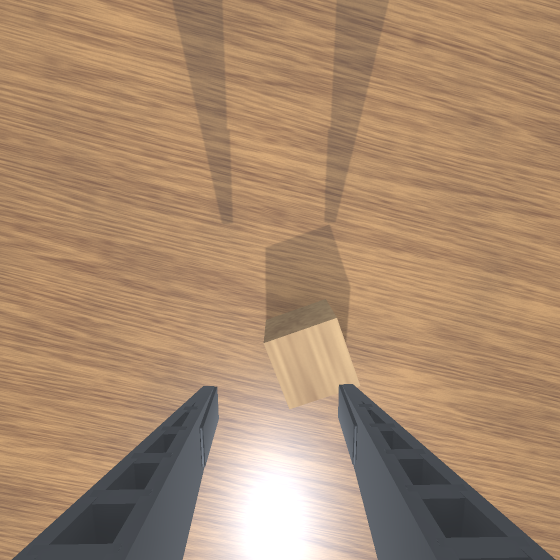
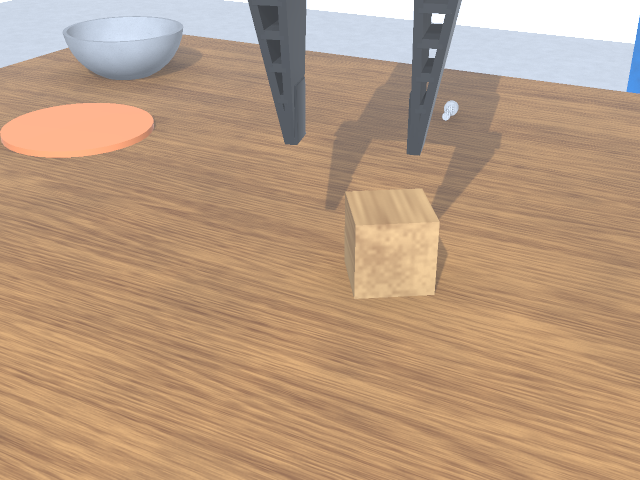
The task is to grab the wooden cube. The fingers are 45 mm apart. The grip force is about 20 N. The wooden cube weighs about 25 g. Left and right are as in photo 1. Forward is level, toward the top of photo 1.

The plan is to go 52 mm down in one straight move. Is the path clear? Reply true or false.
false
